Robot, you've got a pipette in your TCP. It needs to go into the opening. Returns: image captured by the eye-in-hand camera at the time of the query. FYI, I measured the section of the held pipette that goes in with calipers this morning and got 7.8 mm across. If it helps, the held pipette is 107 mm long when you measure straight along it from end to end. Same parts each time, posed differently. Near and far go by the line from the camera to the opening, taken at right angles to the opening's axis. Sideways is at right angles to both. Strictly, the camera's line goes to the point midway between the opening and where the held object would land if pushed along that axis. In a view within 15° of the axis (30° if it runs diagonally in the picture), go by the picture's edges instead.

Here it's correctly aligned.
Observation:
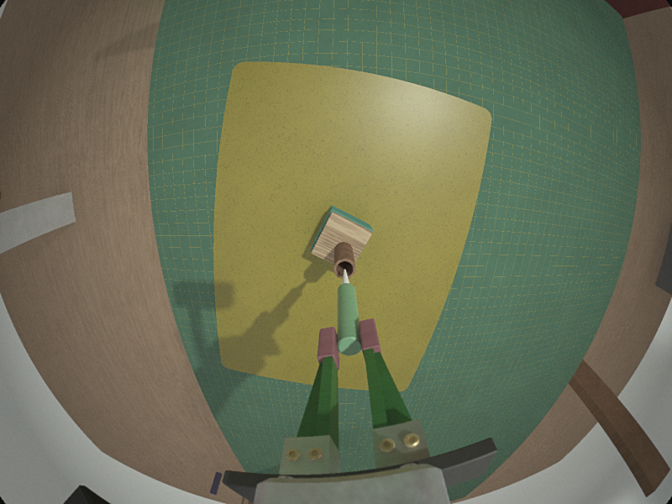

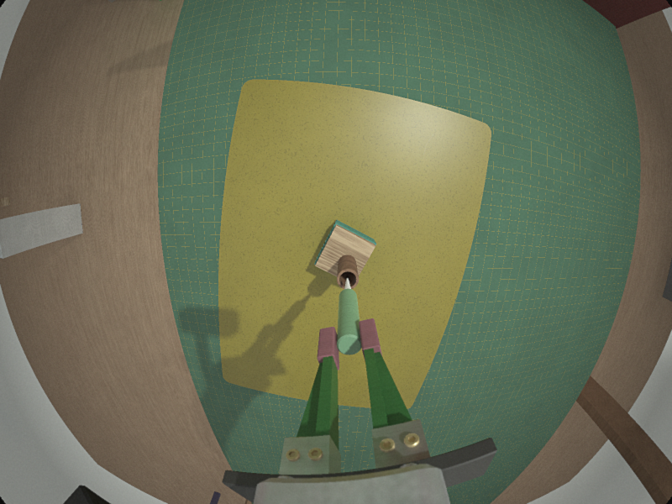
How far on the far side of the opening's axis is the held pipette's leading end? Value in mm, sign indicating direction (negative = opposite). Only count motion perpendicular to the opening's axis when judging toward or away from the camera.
-0.7
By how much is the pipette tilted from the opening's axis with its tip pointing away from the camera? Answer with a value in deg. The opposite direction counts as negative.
0
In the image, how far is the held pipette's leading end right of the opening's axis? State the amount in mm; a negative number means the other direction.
-0.5
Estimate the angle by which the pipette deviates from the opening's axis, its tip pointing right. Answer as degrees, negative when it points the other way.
0
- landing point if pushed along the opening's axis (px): (347, 278)
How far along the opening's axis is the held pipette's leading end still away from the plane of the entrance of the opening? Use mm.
Unclear from this far: about 0 to 3 mm. A closer look would settle it.

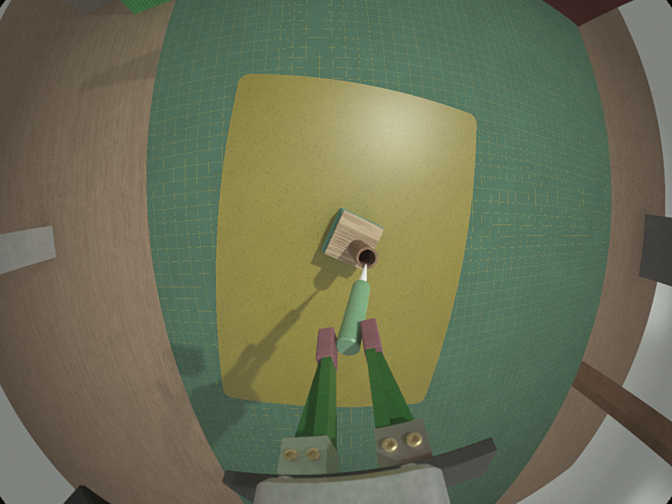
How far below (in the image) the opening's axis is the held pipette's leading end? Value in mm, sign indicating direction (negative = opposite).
5.8
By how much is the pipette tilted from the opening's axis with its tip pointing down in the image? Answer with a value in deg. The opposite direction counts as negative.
-12
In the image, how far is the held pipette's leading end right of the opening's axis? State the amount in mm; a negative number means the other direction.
-1.6
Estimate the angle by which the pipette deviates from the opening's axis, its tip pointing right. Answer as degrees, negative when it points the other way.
17
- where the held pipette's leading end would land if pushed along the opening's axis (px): (365, 264)
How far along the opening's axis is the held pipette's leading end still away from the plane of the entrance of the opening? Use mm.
Unclear from this far: about 0 to 5 mm. A closer look would settle it.

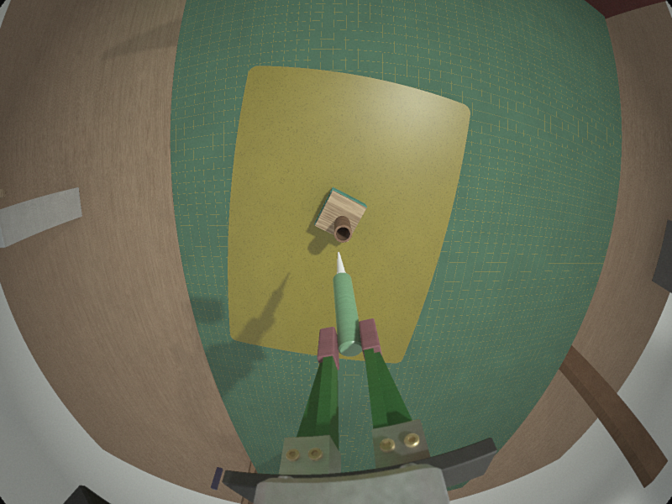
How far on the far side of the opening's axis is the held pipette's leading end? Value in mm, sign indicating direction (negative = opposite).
-0.6
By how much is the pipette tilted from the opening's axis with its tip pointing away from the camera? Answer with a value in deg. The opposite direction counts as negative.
-11
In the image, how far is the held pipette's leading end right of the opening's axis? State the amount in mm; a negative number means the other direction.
-5.4
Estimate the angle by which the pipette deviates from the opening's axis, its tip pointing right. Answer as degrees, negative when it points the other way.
-3
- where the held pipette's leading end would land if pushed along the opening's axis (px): (338, 233)
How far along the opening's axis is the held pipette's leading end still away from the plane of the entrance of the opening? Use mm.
Unclear from this far: about 37 to 67 mm. A closer look would settle it.

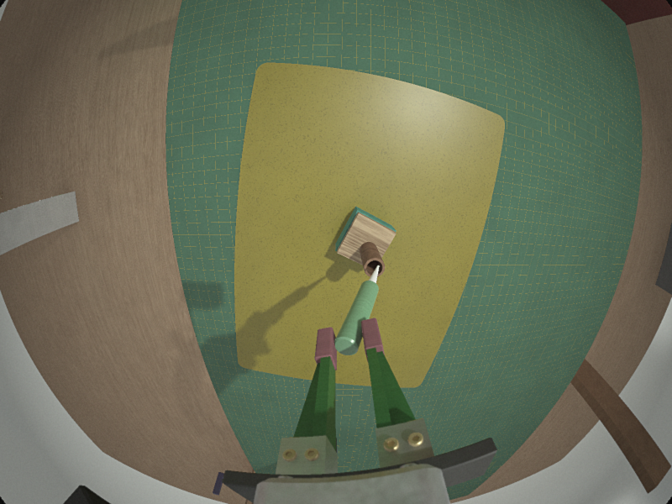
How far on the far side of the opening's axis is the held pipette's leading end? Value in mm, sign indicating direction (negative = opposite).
-7.3
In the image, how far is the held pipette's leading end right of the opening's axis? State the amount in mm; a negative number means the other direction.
3.9
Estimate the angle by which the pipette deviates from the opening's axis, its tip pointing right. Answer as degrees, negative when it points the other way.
18
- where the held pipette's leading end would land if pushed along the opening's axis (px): (376, 260)
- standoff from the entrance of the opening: 14.8 mm
